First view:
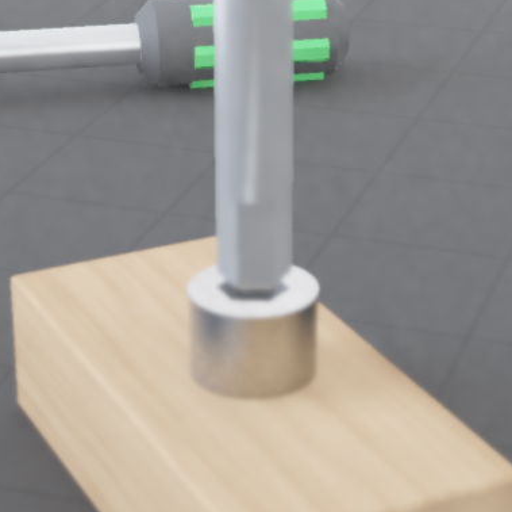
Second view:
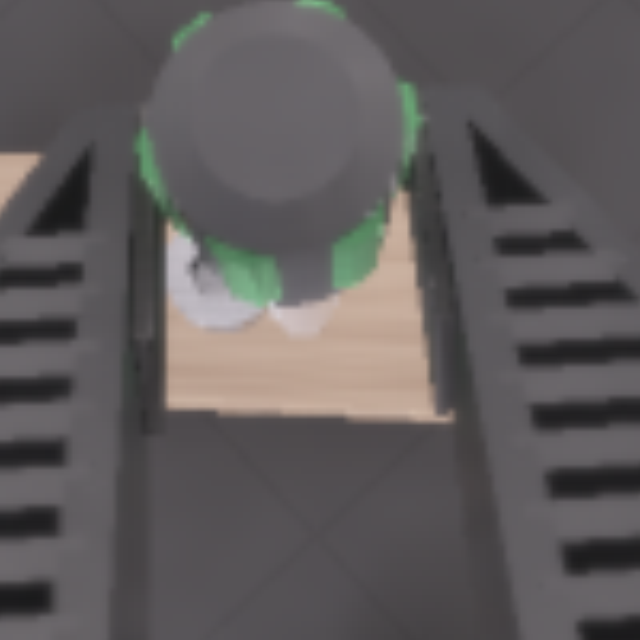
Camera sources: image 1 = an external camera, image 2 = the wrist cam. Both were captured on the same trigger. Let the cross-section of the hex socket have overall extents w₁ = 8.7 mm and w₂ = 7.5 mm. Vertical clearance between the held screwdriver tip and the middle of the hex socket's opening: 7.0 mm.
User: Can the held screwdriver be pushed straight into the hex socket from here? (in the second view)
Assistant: Not yet. Twist the held screwdriver 7 degrees clockwise, as seen from its back end. Shift the held screwdriver 10.7 mm left and 5.6 mm up in the image. Then guide it straight in.
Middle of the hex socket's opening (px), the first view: [252, 287]
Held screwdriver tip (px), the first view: [254, 276]
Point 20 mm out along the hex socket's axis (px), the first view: [252, 120]
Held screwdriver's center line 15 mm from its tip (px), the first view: [254, 143]
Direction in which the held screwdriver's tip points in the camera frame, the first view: [0.00, 0.92, 0.40]
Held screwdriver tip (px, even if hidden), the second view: [303, 308]
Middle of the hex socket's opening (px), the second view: [220, 269]
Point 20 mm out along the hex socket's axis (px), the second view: [211, 249]
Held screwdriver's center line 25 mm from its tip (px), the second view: [300, 286]
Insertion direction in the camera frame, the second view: [-0.04, 0.15, 0.99]
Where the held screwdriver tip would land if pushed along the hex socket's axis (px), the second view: [304, 313]
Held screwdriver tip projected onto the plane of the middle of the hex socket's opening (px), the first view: [254, 336]
